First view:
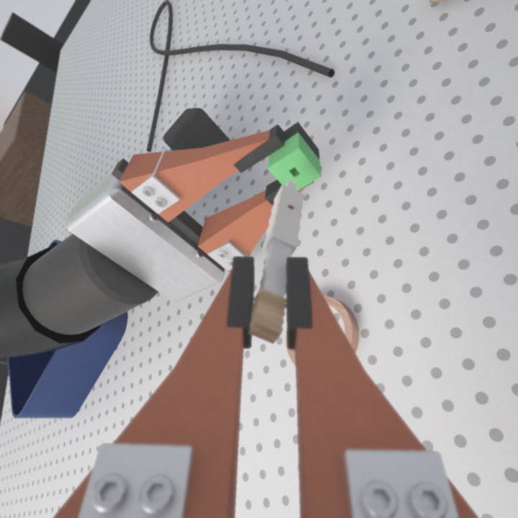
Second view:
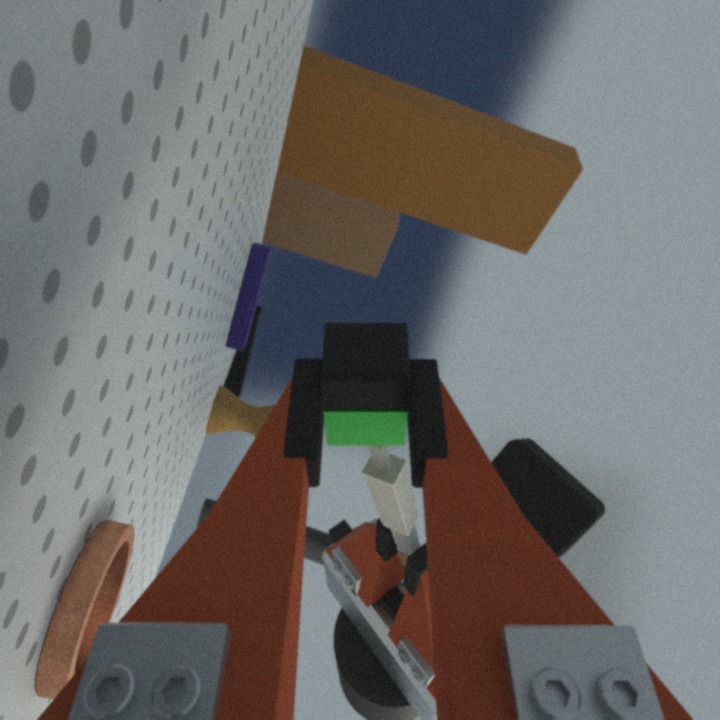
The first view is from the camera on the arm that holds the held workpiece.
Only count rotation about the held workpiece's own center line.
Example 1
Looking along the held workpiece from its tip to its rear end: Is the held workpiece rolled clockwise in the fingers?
No
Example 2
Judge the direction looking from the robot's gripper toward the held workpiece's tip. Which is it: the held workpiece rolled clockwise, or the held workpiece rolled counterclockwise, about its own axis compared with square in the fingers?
Clockwise
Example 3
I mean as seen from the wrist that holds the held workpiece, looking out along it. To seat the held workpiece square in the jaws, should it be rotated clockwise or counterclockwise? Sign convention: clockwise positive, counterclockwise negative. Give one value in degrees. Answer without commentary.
-25
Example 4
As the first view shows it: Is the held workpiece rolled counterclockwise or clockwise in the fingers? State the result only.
Clockwise
